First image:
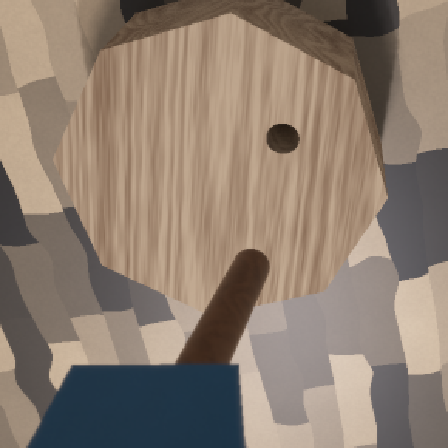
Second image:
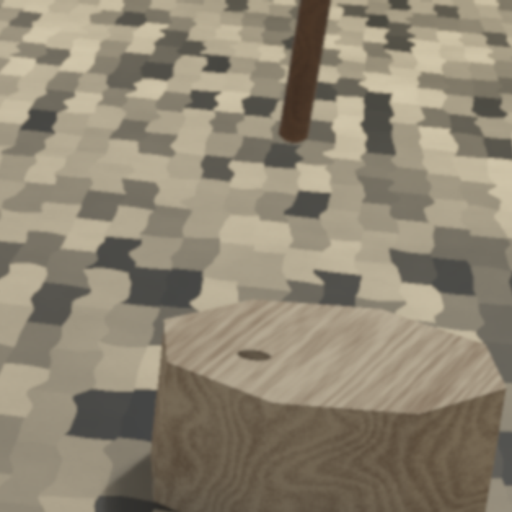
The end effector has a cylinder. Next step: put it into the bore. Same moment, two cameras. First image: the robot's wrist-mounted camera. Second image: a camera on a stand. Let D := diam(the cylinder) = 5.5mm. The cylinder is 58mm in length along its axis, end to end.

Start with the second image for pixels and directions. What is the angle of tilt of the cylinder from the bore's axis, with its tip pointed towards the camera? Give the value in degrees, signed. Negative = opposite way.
-12
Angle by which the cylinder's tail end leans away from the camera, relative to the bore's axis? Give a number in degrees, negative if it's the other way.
-12
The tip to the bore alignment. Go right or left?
Left
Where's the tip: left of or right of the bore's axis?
Right
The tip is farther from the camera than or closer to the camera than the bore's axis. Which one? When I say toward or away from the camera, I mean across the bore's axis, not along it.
Farther
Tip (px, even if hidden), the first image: (252, 264)
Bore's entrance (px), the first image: (282, 138)
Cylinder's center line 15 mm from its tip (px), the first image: (231, 306)
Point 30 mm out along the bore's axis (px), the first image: (270, 213)
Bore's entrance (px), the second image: (254, 355)
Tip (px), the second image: (292, 138)
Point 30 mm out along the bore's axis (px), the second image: (272, 199)
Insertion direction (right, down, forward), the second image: [-0.06, 0.91, 0.41]
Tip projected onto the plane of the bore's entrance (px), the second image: (266, 352)
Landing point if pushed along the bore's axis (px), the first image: (273, 151)
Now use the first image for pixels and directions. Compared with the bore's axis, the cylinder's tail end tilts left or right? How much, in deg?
6° left
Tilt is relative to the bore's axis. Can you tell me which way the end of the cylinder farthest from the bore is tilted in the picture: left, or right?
Left
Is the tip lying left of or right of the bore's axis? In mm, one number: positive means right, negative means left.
-1.3
